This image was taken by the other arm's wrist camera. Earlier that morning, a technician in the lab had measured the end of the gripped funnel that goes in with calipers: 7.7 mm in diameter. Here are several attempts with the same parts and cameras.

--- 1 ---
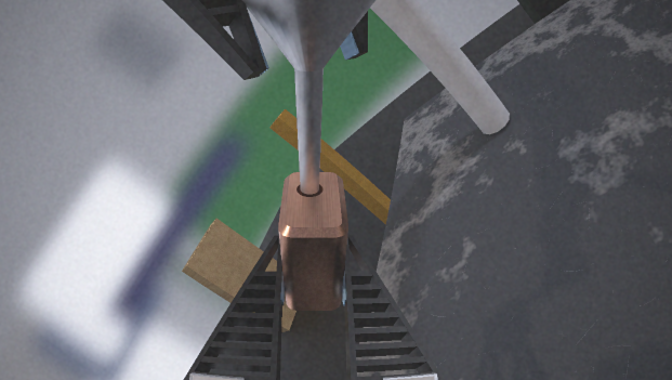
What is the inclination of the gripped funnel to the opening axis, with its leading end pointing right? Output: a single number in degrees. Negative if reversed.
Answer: 0
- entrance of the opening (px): (309, 189)
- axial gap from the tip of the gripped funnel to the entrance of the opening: 0.1 mm

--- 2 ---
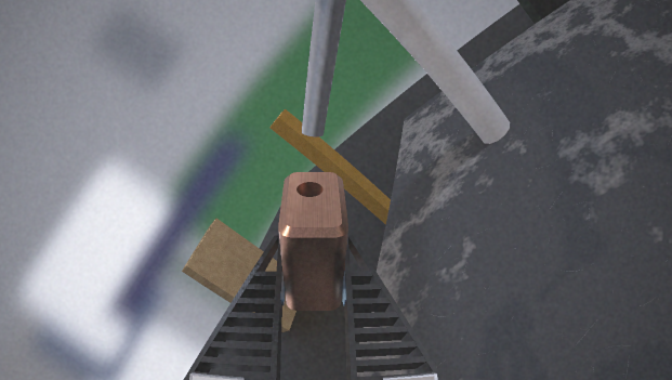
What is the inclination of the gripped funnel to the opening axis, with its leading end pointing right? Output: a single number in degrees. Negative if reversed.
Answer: -7
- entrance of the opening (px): (309, 189)
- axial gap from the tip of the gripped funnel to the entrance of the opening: 22.0 mm

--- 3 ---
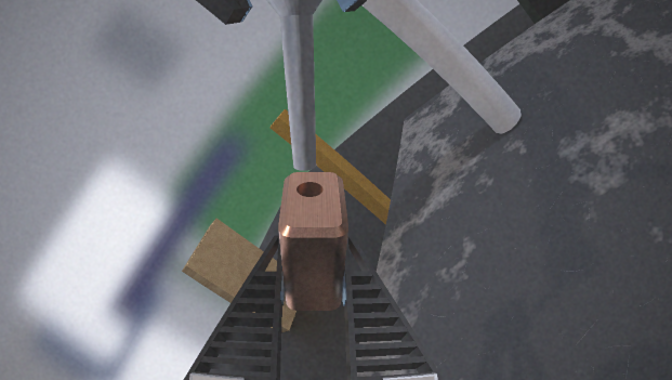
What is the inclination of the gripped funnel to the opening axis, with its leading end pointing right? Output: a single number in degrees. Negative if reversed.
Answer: 2
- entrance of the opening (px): (309, 189)
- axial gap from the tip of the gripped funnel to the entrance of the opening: 15.4 mm

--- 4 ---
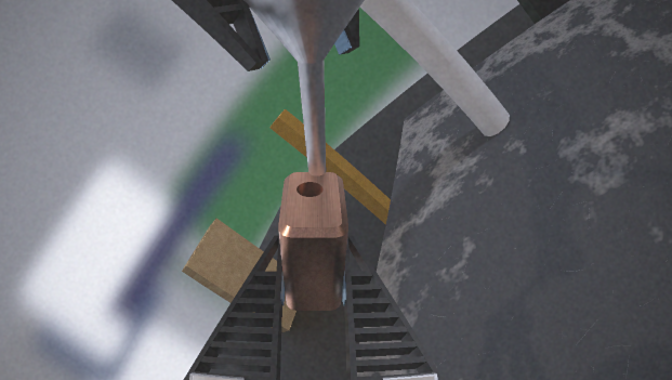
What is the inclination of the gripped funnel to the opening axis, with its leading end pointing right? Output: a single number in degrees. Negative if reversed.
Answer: 3
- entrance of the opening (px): (309, 189)
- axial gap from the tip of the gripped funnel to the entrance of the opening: 0.3 mm

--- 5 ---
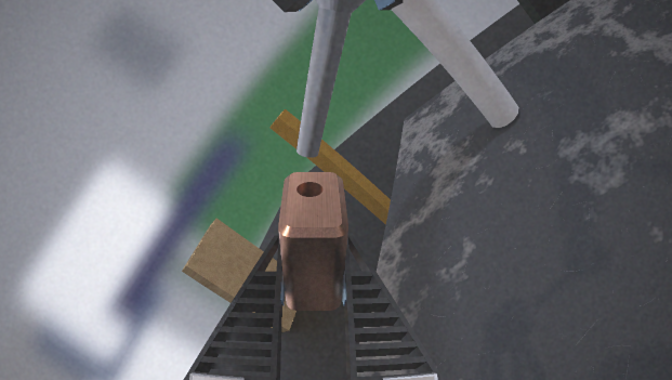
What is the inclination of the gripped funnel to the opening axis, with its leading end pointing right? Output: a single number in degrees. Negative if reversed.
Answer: -10
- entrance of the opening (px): (309, 189)
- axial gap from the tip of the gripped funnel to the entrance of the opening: 17.0 mm

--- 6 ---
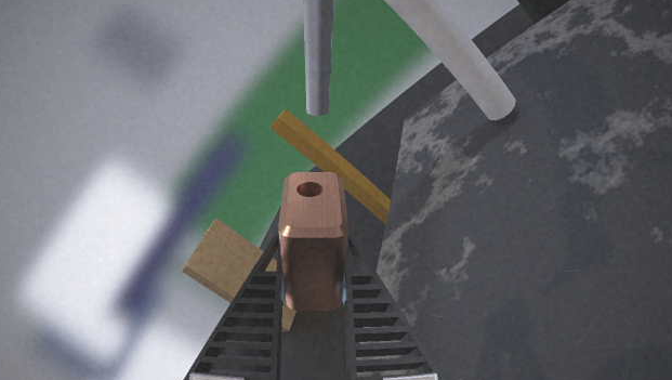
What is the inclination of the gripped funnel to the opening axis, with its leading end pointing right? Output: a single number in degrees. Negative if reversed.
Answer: 0
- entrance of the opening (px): (309, 189)
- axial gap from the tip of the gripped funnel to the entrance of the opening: 28.0 mm
